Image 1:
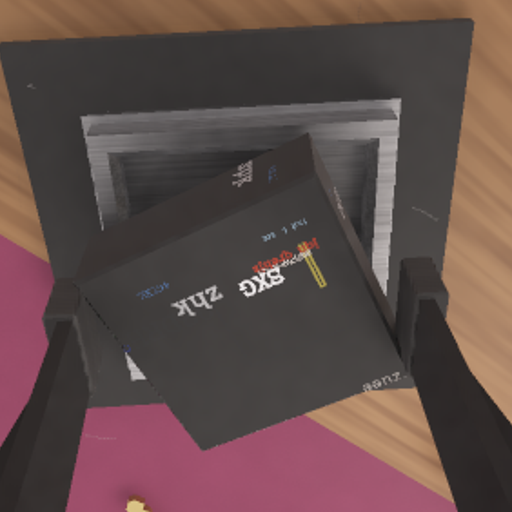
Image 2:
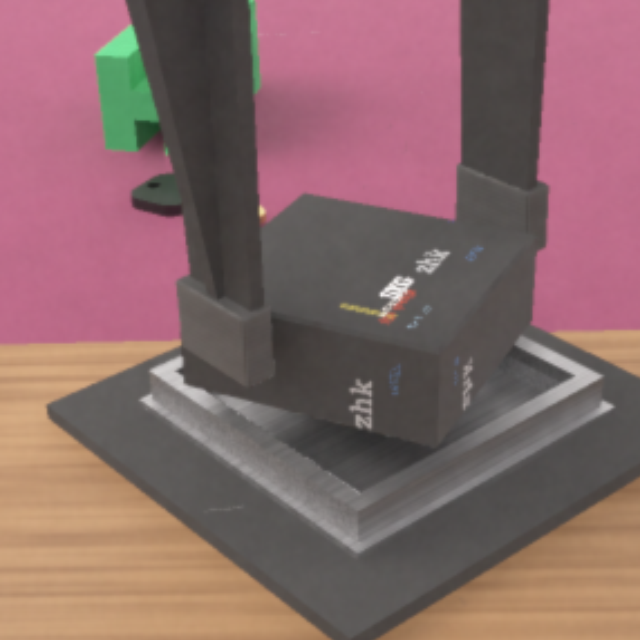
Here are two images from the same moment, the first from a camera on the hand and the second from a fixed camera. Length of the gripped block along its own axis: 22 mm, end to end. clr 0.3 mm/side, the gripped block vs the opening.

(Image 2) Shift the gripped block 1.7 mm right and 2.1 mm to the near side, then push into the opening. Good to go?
No. Turn the gripped block 24° clockwise, as seen from its tail end. Then make that move, and guide it straight in.

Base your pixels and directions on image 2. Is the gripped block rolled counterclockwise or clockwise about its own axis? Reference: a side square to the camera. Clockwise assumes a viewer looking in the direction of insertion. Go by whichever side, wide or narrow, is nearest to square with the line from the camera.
Clockwise

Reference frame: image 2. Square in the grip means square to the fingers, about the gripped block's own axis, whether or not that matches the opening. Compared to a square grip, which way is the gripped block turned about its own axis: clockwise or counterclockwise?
Counterclockwise
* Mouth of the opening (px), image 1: (250, 264)
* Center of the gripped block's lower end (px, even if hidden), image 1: (251, 280)
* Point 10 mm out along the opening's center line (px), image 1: (252, 285)
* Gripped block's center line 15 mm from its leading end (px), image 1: (251, 314)
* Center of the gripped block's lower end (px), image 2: (363, 354)
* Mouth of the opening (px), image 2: (371, 373)
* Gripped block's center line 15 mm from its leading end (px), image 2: (363, 293)
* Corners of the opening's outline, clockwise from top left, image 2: (186, 370), (381, 283), (562, 375), (360, 484)
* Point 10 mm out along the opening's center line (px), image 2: (370, 333)
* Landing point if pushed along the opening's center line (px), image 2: (363, 368)
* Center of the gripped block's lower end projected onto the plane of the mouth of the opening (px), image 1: (250, 273)
